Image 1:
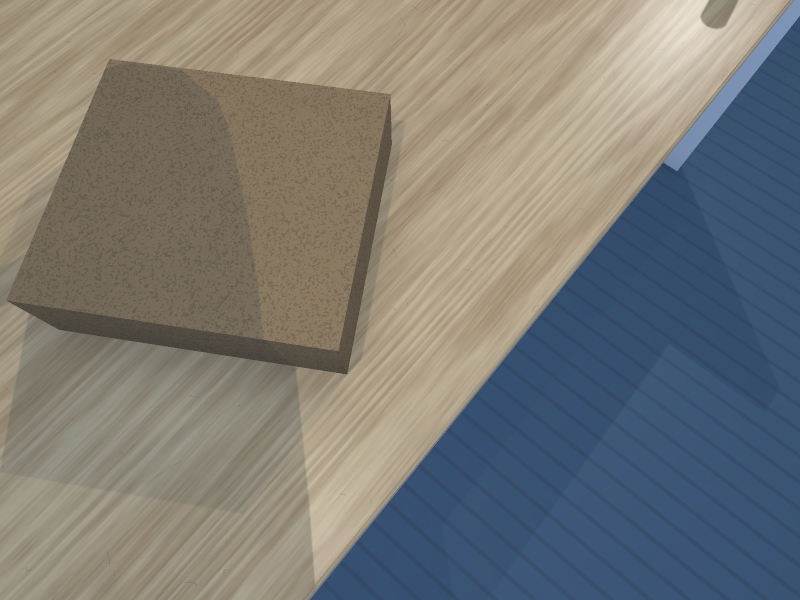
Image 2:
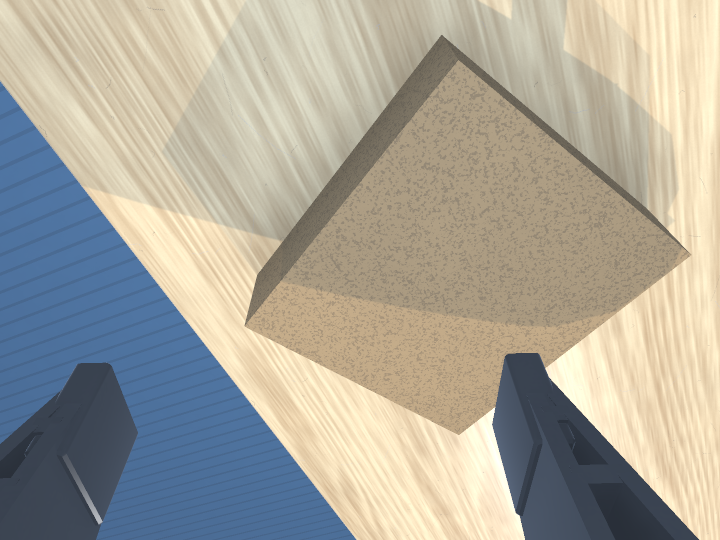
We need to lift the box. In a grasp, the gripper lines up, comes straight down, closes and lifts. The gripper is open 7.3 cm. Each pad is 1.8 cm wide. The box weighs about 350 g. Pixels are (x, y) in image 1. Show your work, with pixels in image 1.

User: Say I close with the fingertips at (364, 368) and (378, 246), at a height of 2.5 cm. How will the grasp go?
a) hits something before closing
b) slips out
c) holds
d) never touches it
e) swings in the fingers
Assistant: Way in: a finger hits the box at (360, 215).
Answer: a
